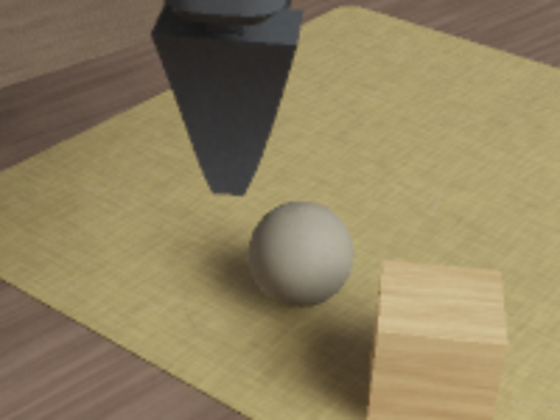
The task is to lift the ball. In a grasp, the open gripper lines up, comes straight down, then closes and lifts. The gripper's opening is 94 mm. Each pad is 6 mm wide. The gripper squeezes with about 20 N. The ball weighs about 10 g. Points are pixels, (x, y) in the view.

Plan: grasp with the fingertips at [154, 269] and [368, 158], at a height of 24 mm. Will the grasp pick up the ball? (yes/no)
no
